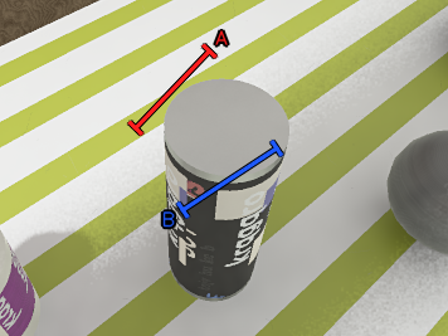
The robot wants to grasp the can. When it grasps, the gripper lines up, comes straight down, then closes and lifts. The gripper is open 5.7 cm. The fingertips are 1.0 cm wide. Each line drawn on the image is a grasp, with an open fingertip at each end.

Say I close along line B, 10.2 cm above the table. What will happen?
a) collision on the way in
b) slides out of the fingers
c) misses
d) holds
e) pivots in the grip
d
